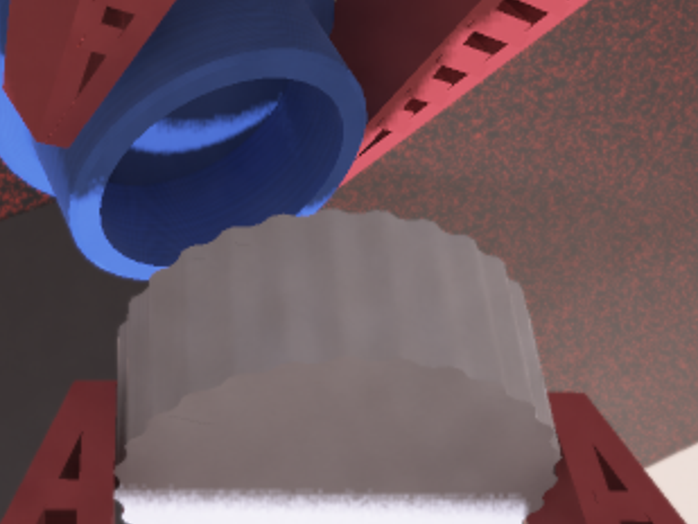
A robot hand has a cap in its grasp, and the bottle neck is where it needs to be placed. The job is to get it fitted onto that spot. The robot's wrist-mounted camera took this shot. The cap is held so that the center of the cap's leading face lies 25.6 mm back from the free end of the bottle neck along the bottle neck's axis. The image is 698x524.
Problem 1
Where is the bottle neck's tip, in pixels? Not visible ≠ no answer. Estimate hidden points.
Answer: (223, 179)
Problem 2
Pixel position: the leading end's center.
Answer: (320, 350)
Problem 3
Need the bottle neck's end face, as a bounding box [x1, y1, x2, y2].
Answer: [78, 59, 362, 280]
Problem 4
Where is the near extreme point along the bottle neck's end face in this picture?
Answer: (175, 90)
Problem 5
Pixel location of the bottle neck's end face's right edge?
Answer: (360, 102)
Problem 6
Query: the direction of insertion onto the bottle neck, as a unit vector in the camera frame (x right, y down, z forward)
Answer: [-0.37, -0.79, 0.49]
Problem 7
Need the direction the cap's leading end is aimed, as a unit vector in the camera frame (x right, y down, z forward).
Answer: [0.00, -0.80, 0.60]
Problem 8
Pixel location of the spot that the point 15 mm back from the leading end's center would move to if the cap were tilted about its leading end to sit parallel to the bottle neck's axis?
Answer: (384, 466)
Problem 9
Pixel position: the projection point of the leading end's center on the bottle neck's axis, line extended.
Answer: (317, 351)
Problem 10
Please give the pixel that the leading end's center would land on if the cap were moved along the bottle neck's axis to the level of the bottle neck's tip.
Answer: (226, 178)
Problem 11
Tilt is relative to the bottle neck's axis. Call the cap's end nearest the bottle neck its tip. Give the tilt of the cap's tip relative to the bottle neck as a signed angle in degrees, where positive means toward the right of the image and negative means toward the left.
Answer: +18°
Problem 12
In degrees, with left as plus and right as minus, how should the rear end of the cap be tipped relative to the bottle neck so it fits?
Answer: -18°
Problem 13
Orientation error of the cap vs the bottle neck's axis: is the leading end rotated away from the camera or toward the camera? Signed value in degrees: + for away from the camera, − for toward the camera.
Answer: 13
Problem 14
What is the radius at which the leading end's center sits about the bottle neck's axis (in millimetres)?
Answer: 0.4 mm
